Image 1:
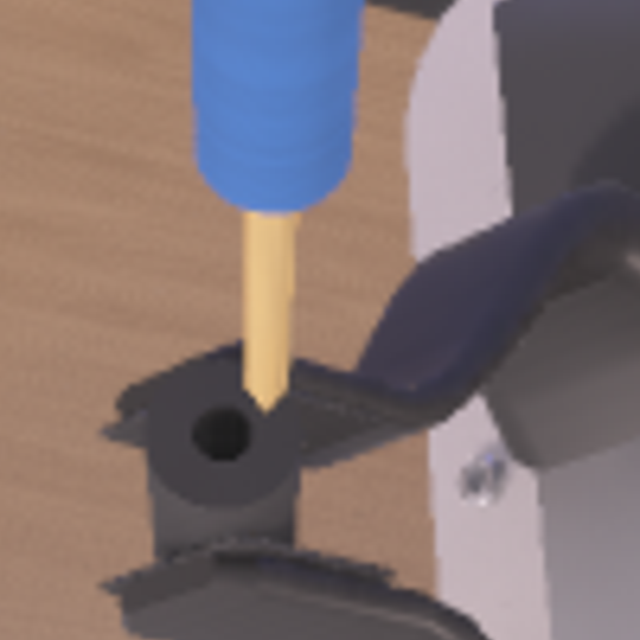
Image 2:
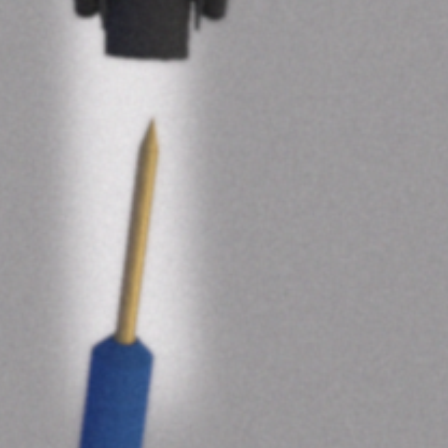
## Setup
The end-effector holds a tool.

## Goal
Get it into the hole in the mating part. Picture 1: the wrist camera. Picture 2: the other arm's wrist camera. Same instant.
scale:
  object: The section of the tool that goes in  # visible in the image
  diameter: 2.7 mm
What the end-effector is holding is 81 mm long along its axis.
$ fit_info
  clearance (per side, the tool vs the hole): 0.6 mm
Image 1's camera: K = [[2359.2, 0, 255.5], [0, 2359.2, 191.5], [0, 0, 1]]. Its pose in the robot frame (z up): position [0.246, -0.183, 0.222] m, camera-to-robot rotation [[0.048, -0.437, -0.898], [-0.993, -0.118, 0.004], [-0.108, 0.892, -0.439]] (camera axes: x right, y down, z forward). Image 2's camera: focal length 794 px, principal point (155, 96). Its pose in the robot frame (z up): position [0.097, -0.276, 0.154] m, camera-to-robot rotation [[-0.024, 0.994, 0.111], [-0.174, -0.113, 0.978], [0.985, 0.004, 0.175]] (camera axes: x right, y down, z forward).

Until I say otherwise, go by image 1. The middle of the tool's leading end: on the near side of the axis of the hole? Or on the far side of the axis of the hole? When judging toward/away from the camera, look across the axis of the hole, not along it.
Near side
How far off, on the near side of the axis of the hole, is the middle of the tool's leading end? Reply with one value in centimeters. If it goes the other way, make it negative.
0.10
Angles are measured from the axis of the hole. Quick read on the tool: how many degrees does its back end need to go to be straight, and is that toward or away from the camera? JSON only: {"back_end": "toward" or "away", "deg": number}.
{"back_end": "toward", "deg": 4}
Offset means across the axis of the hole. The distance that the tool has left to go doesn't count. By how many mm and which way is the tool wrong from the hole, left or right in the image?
2.7 mm right
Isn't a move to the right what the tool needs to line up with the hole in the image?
No
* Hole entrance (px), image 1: (222, 433)
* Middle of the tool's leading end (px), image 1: (266, 408)
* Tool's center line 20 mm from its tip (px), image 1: (270, 244)
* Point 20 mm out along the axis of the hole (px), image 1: (220, 304)
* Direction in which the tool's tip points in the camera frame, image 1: [-0.01, 0.52, 0.85]
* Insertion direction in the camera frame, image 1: [-0.01, 0.46, 0.89]
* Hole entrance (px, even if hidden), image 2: (145, 56)
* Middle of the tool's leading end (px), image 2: (152, 116)
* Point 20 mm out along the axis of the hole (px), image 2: (137, 217)
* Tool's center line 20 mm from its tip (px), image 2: (132, 278)
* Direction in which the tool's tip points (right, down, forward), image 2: [0.13, -0.98, -0.14]
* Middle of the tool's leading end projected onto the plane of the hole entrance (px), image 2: (155, 59)
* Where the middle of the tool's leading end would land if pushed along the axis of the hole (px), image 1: (265, 448)
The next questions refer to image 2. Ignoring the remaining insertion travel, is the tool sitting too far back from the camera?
No.
